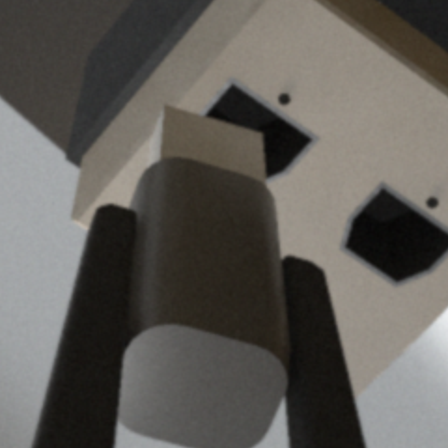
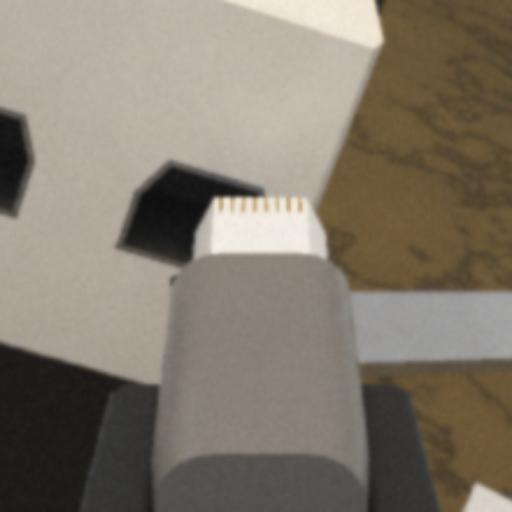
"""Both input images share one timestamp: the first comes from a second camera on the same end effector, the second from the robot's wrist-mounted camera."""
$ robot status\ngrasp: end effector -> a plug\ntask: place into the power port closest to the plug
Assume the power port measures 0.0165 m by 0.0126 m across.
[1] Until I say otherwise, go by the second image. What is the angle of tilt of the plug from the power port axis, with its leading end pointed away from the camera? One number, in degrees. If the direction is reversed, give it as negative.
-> 0
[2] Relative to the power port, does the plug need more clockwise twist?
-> Yes.
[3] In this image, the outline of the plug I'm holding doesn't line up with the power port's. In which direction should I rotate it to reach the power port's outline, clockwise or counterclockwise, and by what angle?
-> Clockwise, 19°.
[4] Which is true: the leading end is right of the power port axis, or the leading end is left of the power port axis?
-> right
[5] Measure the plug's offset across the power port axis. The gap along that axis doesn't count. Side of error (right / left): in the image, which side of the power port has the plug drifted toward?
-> Right
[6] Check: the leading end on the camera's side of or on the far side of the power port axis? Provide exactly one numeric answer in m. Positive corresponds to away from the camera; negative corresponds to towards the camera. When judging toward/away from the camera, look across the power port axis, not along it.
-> -0.0012
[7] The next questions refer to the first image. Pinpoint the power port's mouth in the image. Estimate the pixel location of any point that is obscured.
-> (248, 138)
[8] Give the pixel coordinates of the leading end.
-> (200, 150)
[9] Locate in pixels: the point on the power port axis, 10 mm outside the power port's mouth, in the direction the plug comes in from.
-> (250, 172)
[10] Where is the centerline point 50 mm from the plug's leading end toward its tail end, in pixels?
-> (198, 379)
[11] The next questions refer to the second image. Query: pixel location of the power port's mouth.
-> (199, 221)
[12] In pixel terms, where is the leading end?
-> (260, 240)
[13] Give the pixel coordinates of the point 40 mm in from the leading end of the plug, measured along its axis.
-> (260, 444)
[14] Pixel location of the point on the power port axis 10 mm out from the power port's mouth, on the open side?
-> (195, 261)
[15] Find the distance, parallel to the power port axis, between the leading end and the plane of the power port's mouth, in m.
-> 0.0064 m
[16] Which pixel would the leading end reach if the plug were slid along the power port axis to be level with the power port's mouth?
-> (260, 215)
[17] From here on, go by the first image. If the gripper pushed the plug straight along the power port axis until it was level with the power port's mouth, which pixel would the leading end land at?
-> (200, 129)
